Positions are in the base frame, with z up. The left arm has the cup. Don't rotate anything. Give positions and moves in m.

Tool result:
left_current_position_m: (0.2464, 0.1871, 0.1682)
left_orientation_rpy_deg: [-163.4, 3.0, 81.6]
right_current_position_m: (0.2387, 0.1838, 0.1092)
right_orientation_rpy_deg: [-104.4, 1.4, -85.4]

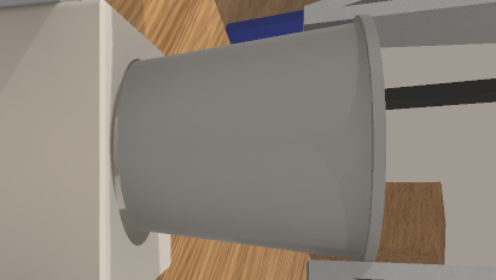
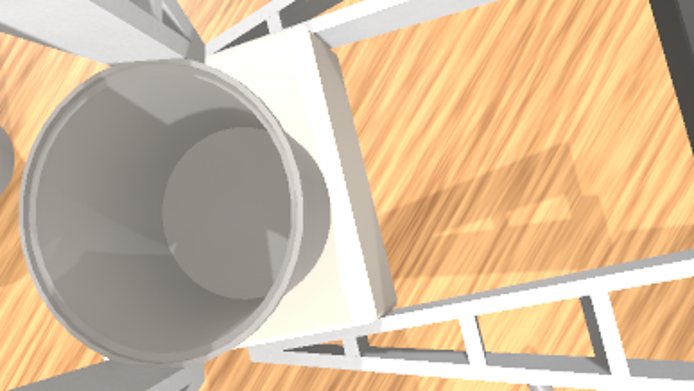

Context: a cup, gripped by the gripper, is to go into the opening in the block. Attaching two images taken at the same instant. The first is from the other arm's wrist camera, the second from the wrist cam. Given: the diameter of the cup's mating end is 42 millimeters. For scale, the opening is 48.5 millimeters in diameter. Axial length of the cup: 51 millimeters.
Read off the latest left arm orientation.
[-163.4, 3.0, 81.6]

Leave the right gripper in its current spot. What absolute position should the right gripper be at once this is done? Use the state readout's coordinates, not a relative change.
(0.2387, 0.1838, 0.1092)
